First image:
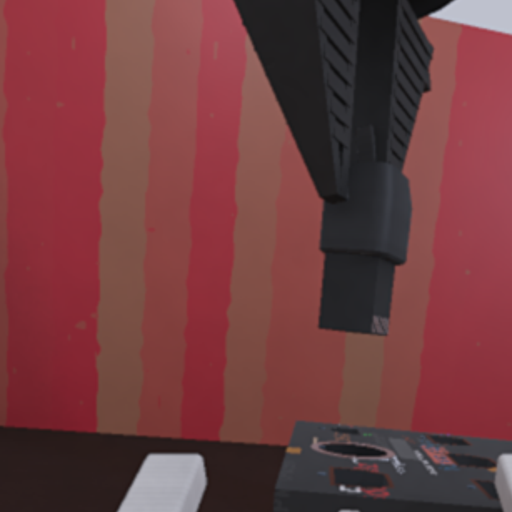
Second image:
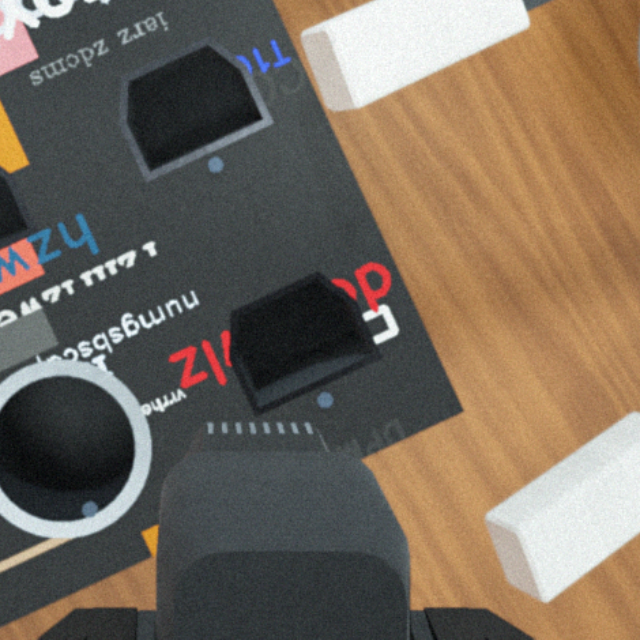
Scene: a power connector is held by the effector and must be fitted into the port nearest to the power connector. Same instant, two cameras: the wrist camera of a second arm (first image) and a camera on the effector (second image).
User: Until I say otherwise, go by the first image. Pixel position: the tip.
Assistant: (355, 332)
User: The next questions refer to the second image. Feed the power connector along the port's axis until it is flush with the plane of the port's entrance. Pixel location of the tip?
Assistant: (242, 397)
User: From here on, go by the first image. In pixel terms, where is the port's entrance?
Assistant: (360, 478)
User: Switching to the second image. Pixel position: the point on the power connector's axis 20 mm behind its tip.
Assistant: (273, 561)
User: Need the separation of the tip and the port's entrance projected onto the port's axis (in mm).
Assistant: 32.2
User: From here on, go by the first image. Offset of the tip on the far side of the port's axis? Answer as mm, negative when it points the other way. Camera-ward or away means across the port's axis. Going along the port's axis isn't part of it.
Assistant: 9.5
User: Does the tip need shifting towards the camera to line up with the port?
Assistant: yes
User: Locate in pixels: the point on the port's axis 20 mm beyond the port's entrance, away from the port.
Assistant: (370, 390)
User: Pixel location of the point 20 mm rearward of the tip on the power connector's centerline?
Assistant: (364, 243)
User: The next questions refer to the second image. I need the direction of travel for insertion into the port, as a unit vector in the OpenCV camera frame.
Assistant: [0.00, 0.00, 1.00]
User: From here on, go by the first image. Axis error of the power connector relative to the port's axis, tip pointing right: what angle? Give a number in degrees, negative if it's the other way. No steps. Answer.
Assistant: 0.0
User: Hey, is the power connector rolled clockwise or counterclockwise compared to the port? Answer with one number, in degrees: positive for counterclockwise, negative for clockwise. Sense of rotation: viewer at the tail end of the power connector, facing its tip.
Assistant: -25.0
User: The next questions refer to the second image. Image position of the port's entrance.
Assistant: (296, 339)
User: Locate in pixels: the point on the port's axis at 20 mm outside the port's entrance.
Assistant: (314, 375)
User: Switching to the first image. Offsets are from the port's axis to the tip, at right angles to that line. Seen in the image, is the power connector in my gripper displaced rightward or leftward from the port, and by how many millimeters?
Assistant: Leftward, 4.6 mm
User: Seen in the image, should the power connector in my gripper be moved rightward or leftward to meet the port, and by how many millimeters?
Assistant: Rightward, 4.6 mm
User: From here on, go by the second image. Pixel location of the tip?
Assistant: (258, 479)
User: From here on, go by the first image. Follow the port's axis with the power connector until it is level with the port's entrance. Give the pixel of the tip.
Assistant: (342, 467)
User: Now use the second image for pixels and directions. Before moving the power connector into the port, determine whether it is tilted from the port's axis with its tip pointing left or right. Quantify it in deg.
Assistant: 0.0°
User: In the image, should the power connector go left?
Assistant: No
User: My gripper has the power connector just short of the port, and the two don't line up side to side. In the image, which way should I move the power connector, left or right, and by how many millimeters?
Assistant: Right, 7.2 mm
